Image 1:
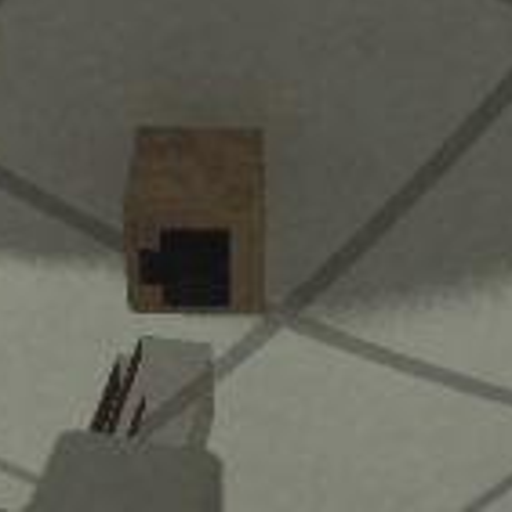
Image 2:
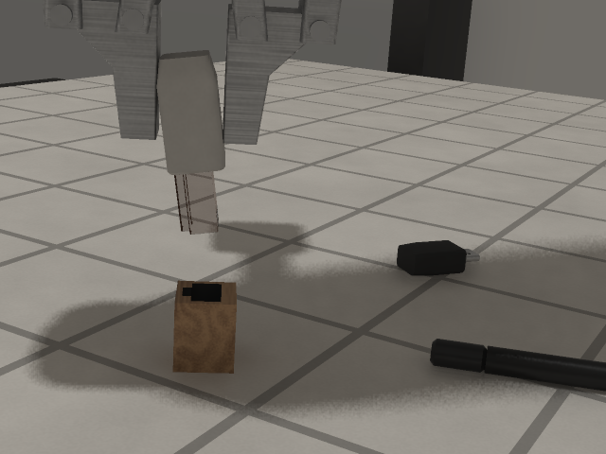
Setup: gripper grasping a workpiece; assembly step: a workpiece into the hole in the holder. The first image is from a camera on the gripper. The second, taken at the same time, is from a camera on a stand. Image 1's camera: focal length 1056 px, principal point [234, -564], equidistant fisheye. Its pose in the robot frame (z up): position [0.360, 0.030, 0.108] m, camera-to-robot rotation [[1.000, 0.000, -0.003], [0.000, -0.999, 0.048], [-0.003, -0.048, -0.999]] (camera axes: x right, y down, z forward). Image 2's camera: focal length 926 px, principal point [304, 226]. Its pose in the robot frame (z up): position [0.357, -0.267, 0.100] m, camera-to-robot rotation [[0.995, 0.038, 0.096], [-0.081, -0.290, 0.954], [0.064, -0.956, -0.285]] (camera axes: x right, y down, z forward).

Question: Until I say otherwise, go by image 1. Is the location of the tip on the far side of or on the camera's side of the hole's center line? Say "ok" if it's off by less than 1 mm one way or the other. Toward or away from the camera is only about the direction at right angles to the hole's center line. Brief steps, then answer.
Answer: Image 1: tip at [178, 375], hole at [195, 269]
Image 2: tip at [204, 226], hole at [206, 292]
Let g be the gap along the axis, d the offset away from image 1's camera, and s the offset to the right in image 1
s ≈ -1.0 mm
In image 1 it looks 11.4 mm out along the axis: 0.68 g + 0.73 d = 11.4
In image 2 it looks 15.6 mm out along the axis: 0.93 g - 0.36 d - 0.02 s = 15.6
Solving: g = 16.8 mm, d = 0.0 mm
So: ok

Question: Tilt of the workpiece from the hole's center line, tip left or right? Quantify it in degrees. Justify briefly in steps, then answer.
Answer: Tip at [178, 375]
10 mm back along its center line: [156, 448]
If it were straight, that would be at [173, 450]
The difference has a component of 17.0 px left
At about 11.84 px/mm, that's 17.0 / 11.84 = 1.4 mm
Its back end leans asin(1.4 / 10) = 8° that way, so its tip points right
So: right, 8°

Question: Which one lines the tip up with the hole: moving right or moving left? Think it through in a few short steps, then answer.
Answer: Tip at [178, 375], hole at [195, 269]
Gap along the axis ≈ 16.7 mm
Pushed straight in, it lands at [185, 268]
Its miss has a component of 9.4 px left
Scale that way ≈ 9.58 px/mm
Offset = 9.4 / 9.58 = 1.0 mm
So: right
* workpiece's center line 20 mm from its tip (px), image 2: [195, 145]
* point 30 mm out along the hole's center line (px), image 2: [210, 173]
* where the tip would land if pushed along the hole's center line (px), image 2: [202, 292]
